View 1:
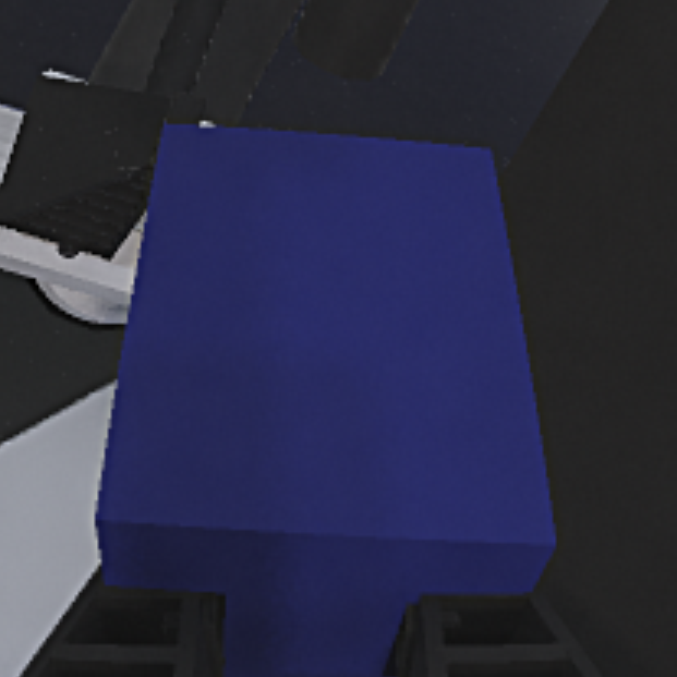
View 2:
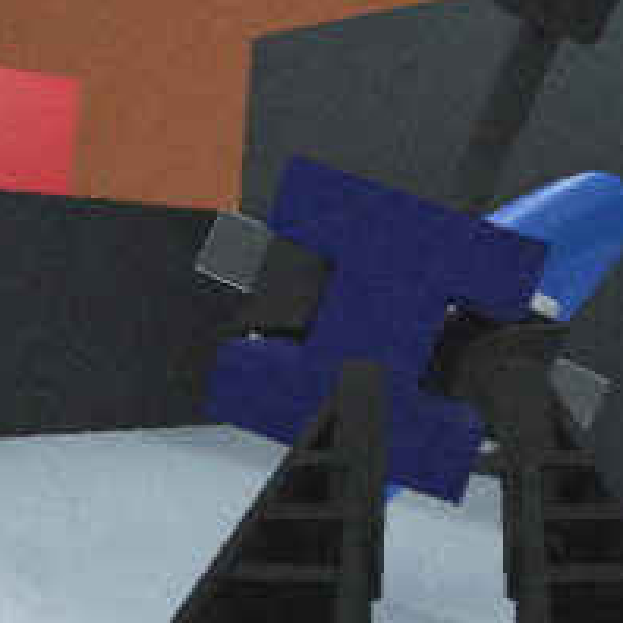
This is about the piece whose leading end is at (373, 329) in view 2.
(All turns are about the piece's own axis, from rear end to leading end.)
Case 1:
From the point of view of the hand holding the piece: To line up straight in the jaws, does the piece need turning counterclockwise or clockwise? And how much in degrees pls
5° counterclockwise
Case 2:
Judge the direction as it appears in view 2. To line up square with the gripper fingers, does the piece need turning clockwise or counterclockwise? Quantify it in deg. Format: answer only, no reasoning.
5° clockwise
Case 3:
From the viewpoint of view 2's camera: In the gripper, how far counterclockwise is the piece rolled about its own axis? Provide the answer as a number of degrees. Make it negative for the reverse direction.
5
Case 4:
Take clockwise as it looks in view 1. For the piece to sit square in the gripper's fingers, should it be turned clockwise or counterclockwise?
Counterclockwise
